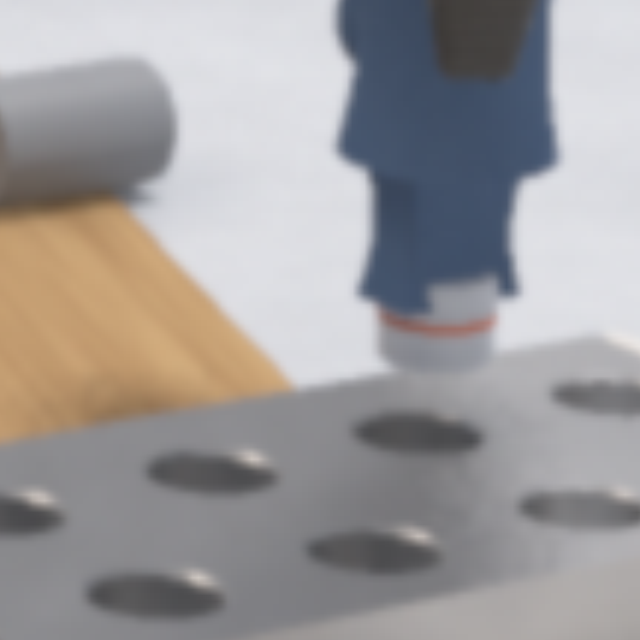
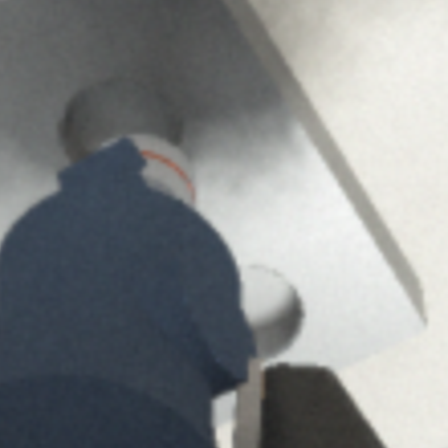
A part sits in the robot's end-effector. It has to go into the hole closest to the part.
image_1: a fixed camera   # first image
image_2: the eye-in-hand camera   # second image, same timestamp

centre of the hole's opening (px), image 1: (418,432)
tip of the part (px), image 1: (434,357)
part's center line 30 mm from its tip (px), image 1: (450,97)
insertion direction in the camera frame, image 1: [-0.02, 0.94, 0.34]
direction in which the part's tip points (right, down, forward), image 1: [-0.02, 0.94, 0.34]
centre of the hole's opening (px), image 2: (121,140)
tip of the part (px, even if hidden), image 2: (140,184)
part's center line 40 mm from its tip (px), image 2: (98,388)
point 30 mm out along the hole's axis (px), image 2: (88,269)
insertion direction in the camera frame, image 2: [-0.01, -0.55, 0.84]
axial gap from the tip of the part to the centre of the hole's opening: 8 mm
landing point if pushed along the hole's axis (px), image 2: (147,153)
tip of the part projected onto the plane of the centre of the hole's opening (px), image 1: (429,424)
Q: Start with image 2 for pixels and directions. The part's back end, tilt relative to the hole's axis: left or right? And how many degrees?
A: 0°
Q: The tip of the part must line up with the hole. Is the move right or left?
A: left
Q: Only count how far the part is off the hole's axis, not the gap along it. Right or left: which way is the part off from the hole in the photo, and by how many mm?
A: Right, 3 mm
